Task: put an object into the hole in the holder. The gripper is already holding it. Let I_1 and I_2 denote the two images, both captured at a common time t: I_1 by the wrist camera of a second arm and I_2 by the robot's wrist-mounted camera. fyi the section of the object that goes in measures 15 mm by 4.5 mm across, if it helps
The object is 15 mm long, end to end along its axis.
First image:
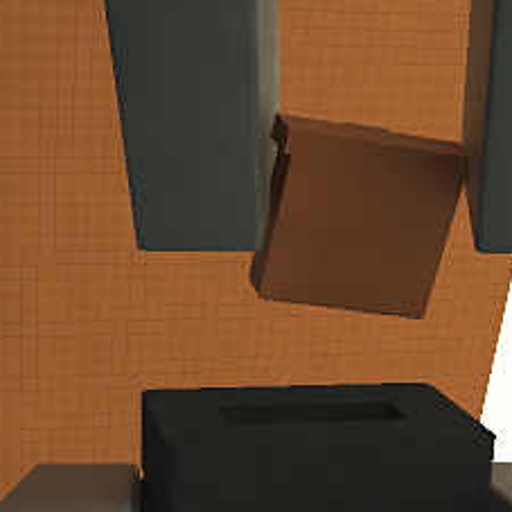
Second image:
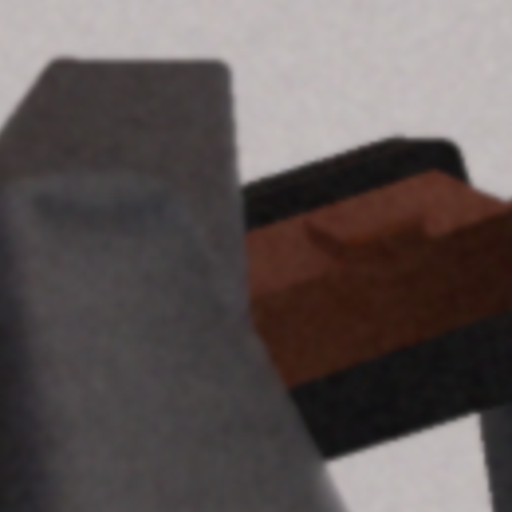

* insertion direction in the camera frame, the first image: [-0.03, 0.95, 0.32]
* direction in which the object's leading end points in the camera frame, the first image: [-0.19, 0.87, 0.45]
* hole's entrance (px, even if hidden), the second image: (286, 331)
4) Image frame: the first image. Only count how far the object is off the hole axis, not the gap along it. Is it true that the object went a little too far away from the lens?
Yes
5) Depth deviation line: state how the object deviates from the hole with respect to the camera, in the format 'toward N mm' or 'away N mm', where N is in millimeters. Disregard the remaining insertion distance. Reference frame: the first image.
away 5.6 mm
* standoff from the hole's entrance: 8.6 mm
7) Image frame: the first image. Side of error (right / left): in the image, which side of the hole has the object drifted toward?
Right
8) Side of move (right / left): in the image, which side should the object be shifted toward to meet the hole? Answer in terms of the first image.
Left
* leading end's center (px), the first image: (334, 300)
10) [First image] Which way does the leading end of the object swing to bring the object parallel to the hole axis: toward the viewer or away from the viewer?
toward
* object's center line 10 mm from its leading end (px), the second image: (376, 279)
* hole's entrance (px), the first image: (311, 412)
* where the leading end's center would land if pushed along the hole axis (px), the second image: (308, 239)
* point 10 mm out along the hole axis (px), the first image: (318, 297)
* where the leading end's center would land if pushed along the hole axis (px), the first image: (328, 395)
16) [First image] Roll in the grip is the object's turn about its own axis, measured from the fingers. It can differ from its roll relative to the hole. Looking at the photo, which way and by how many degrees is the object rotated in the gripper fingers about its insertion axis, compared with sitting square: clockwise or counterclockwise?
counterclockwise, 17°
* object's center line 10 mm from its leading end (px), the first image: (363, 189)
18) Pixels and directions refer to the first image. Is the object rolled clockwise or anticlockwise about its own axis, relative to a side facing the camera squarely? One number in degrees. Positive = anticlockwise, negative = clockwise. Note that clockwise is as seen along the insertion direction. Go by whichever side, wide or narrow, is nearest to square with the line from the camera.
20
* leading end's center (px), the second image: (323, 246)
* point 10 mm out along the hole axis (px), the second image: (301, 347)
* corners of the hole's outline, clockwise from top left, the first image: (215, 406), (388, 401), (408, 419), (228, 424)
